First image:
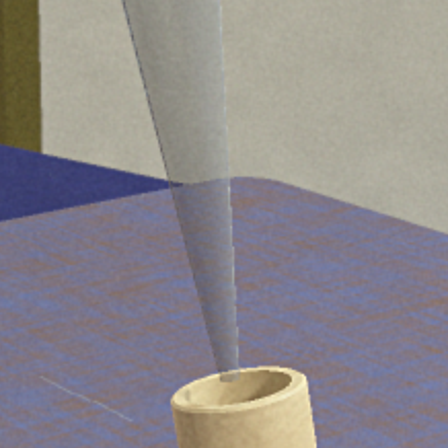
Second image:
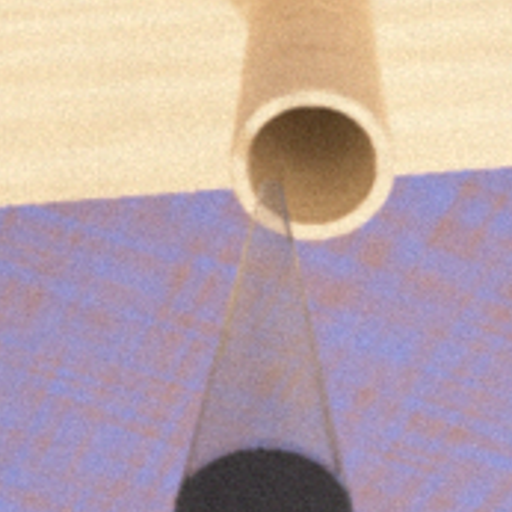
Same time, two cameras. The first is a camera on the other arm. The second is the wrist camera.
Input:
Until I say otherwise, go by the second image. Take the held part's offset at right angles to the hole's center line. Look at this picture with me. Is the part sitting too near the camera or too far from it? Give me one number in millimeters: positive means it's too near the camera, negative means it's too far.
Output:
-1.7 mm

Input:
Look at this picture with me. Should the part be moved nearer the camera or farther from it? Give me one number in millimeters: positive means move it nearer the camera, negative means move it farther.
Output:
+1.7 mm

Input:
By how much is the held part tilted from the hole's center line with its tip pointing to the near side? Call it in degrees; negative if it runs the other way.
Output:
0

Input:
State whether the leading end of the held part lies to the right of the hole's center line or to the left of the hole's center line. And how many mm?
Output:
4.1 mm left

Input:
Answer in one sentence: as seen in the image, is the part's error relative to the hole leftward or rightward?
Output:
Its error is leftward.

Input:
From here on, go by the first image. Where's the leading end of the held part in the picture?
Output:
(229, 379)

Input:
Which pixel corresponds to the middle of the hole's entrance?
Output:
(237, 387)

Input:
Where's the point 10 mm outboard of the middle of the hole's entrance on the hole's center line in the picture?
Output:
(225, 311)

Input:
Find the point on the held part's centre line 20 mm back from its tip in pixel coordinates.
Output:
(205, 221)

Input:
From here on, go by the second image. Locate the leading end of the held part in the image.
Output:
(271, 189)

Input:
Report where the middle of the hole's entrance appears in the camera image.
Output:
(311, 166)

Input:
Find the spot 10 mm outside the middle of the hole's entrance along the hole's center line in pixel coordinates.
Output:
(311, 209)

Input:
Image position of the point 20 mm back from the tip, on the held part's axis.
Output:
(268, 287)

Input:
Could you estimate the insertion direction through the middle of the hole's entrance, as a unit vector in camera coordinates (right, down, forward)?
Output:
[0.01, -0.33, 0.95]

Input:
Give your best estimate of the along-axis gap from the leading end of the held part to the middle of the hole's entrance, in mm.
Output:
2.5

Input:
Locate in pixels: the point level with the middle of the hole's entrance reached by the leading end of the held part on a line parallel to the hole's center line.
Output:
(271, 179)

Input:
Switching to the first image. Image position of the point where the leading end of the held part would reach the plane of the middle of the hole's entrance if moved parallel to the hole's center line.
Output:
(232, 398)
